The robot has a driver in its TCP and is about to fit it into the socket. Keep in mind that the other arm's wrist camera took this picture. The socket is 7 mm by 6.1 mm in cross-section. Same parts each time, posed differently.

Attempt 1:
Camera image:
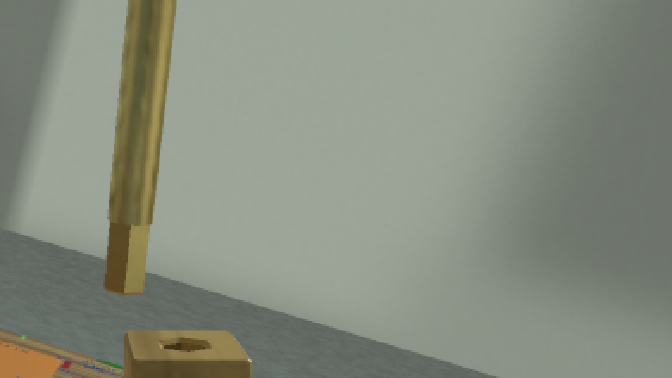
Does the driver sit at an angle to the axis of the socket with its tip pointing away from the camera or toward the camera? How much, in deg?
away, 4°
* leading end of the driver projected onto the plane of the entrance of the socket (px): (122,344)
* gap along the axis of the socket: 8 mm

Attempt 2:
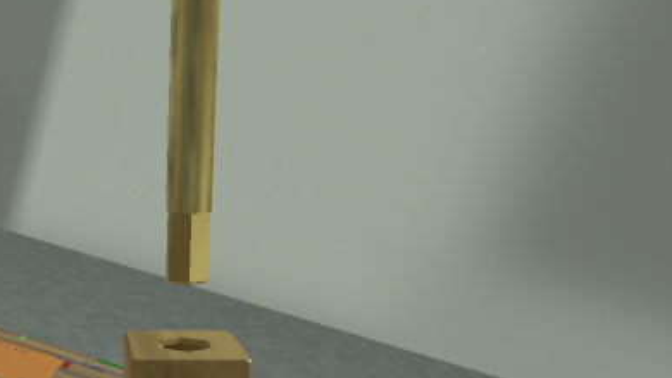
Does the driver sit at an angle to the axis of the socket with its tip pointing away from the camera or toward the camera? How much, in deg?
0°
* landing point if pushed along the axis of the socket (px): (184,344)
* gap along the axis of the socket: 9 mm

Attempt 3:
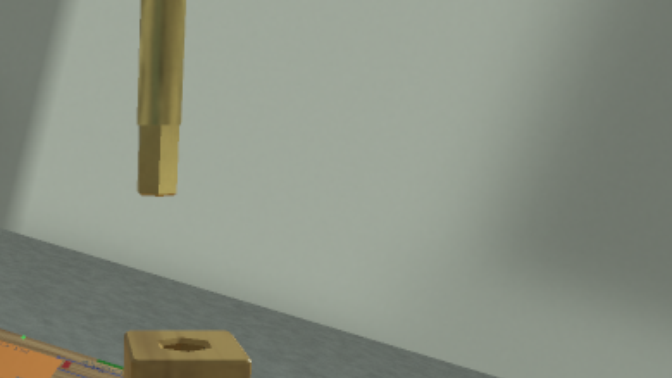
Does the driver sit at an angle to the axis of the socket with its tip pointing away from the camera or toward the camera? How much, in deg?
0°
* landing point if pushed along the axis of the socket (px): (153,333)
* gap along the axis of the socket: 21 mm

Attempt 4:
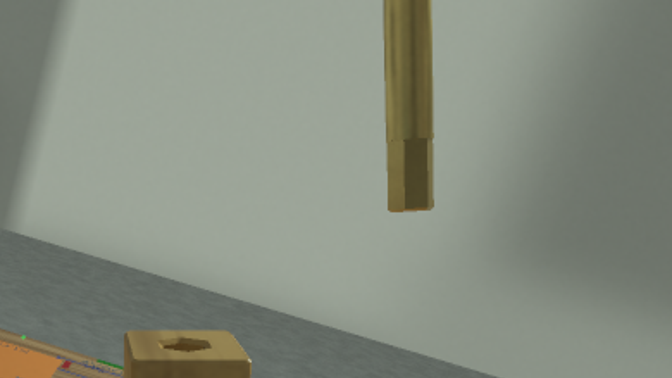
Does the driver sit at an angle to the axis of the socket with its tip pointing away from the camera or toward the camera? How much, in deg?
toward, 6°
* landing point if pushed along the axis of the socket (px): (399,339)
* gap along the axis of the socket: 19 mm

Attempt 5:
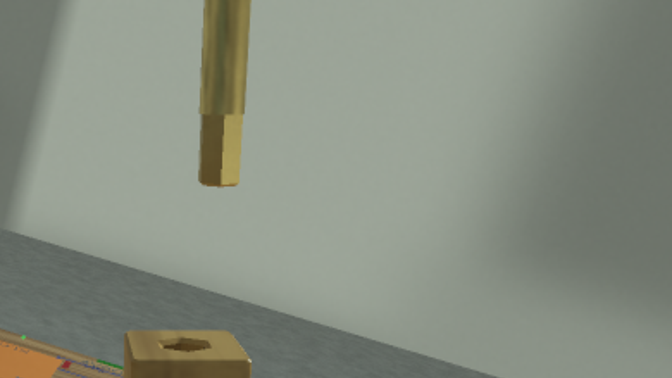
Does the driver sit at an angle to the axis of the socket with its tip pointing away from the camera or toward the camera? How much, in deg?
away, 3°
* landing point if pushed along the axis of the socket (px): (212,336)
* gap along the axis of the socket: 23 mm

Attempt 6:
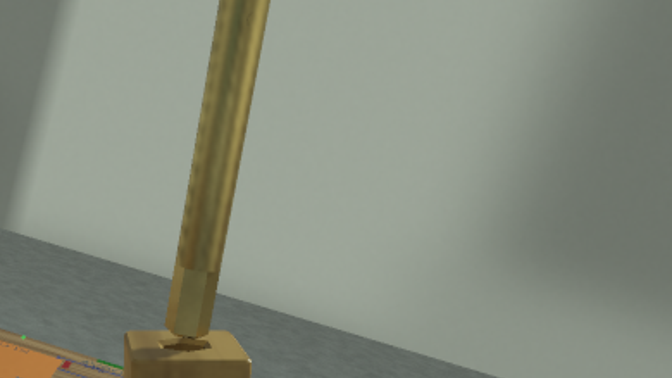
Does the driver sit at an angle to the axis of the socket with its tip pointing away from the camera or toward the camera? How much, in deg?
away, 5°
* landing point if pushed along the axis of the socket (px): (185,346)
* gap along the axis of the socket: 2 mm

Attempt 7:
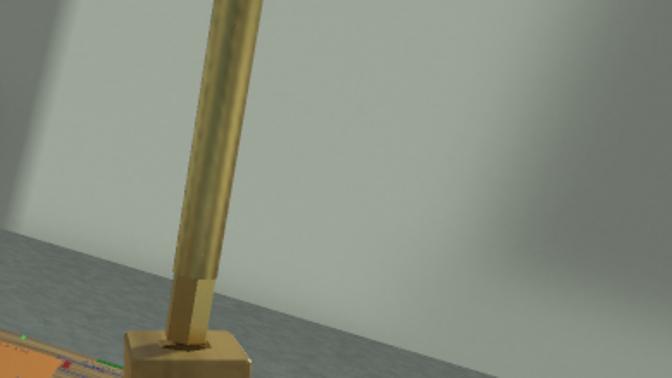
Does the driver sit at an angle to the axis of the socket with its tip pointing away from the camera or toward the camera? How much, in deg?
away, 2°
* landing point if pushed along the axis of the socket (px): (184,344)
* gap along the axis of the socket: 0 mm

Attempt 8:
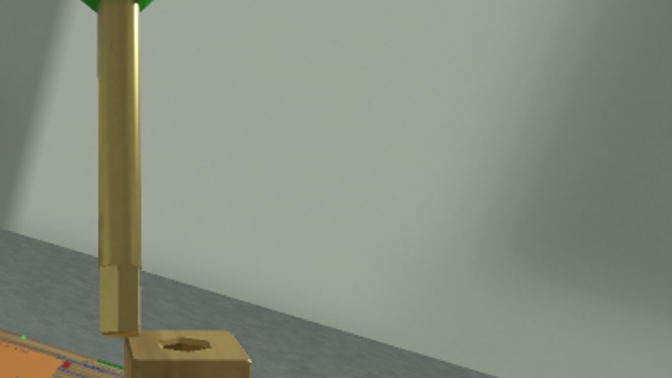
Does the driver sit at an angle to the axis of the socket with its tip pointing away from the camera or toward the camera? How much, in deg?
toward, 20°
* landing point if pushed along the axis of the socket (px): (120,343)
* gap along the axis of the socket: 1 mm
